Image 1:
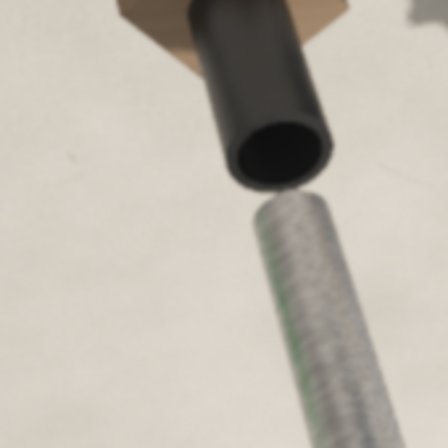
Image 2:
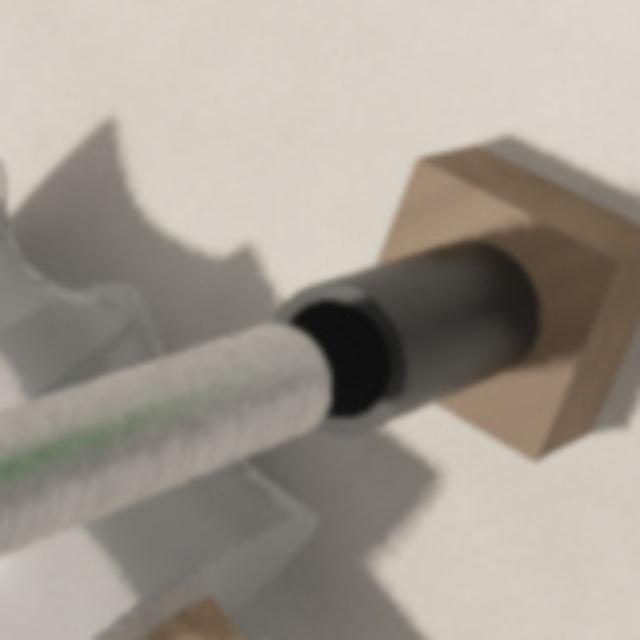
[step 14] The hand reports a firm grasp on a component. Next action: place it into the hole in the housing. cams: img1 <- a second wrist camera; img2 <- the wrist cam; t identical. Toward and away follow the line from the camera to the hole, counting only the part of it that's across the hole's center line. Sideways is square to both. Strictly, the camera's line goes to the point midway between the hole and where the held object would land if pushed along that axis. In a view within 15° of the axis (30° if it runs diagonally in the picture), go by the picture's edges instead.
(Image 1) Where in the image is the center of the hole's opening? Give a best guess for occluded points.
[280, 154]

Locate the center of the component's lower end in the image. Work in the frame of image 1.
[289, 213]

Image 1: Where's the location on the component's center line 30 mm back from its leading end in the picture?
[348, 413]

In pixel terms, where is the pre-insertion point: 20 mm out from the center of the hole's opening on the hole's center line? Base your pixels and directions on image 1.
[315, 272]

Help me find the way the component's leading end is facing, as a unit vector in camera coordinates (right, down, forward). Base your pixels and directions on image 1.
[-0.28, -0.75, 0.60]

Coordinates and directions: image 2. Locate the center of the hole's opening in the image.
[335, 358]

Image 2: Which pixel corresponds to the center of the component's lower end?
[285, 378]

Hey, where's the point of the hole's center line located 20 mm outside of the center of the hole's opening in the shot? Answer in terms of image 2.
[215, 402]

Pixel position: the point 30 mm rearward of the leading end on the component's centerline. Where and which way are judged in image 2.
[80, 453]

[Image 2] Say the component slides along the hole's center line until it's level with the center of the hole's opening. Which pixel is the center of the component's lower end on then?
[344, 356]

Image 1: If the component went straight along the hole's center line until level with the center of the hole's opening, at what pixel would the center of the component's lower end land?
[272, 154]

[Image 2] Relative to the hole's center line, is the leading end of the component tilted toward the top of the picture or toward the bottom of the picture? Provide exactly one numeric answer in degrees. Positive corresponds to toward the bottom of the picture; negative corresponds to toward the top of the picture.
0

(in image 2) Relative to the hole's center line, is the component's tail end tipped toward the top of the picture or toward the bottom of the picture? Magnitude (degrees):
0 degrees
